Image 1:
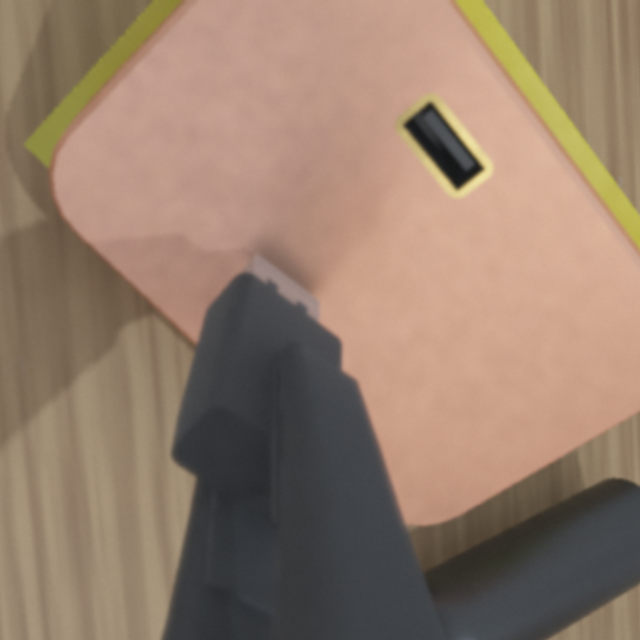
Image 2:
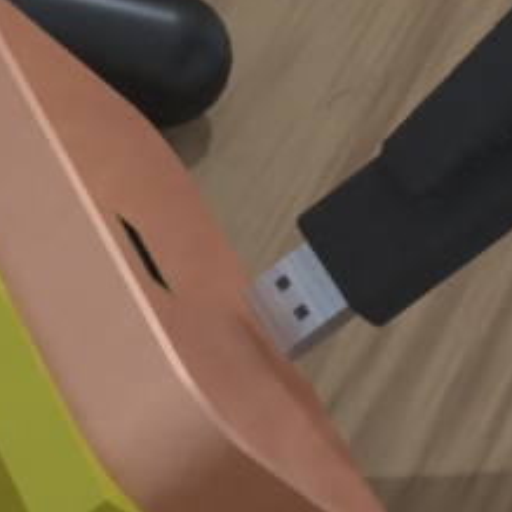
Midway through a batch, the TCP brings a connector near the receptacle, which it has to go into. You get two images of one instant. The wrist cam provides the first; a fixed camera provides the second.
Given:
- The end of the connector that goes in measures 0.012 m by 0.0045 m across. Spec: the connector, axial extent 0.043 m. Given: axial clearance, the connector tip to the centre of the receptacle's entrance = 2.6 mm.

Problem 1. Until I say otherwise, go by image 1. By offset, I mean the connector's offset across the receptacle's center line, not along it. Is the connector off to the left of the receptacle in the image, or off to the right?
It's off to the left.

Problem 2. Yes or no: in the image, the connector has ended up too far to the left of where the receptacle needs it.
Yes

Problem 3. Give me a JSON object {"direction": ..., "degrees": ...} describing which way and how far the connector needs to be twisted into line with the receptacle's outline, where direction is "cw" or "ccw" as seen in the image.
{"direction": "cw", "degrees": 9.0}

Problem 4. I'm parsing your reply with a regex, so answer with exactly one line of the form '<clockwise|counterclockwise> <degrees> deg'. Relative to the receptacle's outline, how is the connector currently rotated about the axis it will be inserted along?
counterclockwise 9.0 deg
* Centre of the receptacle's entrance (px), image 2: (143, 253)

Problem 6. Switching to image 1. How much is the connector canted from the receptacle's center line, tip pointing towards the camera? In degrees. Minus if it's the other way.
0.0
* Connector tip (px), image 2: (266, 326)
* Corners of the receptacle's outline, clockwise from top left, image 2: (116, 214), (134, 229), (170, 293), (151, 278)

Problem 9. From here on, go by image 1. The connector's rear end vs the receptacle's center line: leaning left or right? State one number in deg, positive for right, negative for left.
0.0

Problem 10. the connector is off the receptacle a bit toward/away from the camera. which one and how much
away, 19 mm

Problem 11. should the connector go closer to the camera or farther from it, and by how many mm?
closer to the camera, 19 mm
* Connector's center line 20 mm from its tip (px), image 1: (270, 359)
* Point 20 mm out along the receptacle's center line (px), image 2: (262, 161)
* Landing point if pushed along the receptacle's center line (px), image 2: (251, 337)
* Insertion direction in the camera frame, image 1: [0.08, -0.59, 0.81]
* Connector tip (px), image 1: (280, 288)
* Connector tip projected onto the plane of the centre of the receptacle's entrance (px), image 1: (281, 280)
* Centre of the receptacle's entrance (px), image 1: (444, 147)

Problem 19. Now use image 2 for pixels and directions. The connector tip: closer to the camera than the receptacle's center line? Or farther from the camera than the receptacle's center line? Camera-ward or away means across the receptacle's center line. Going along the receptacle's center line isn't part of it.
Farther
